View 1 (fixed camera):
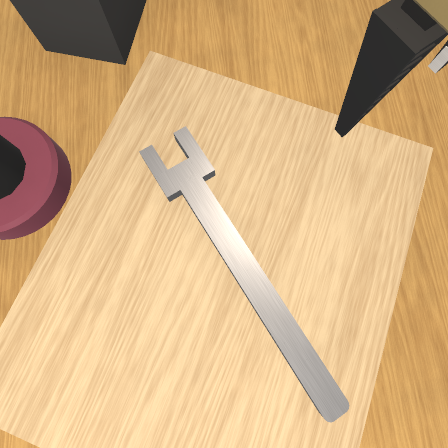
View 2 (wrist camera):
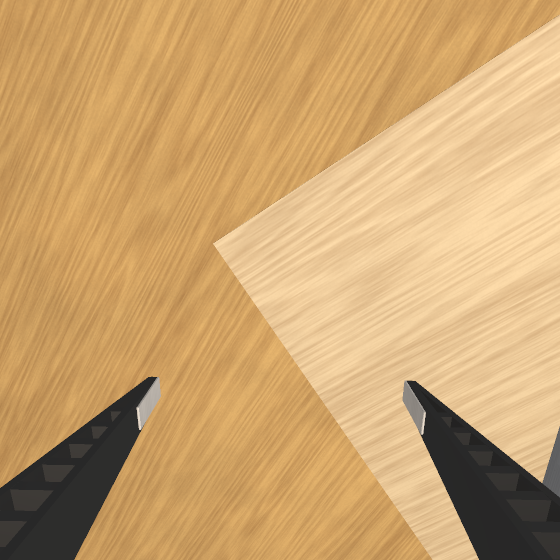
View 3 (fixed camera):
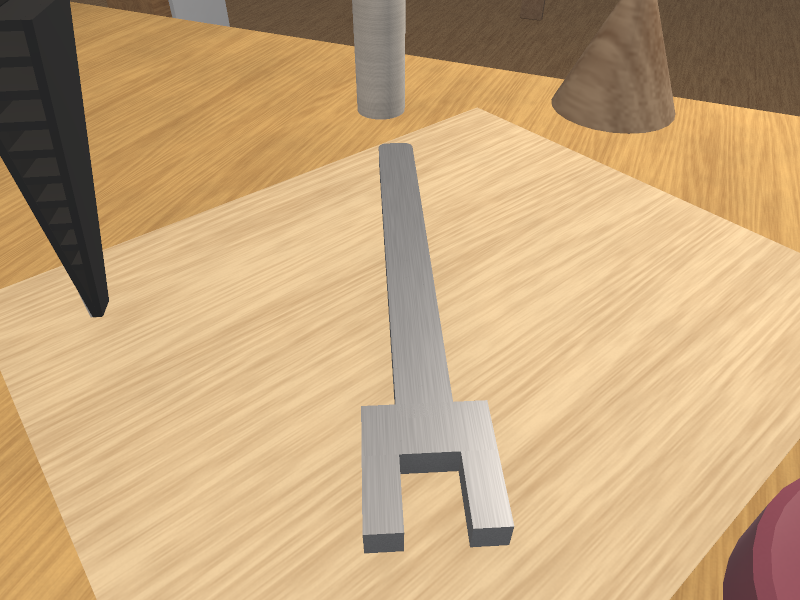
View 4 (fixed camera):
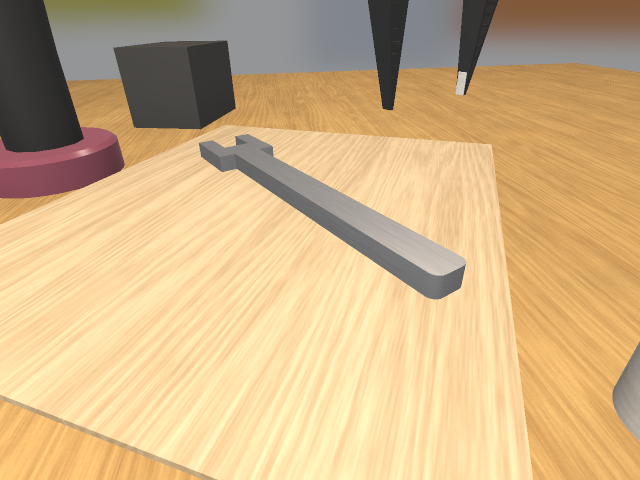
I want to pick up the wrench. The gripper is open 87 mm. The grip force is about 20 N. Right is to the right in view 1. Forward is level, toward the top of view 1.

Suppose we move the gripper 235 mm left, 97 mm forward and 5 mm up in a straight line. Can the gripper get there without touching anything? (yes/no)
no
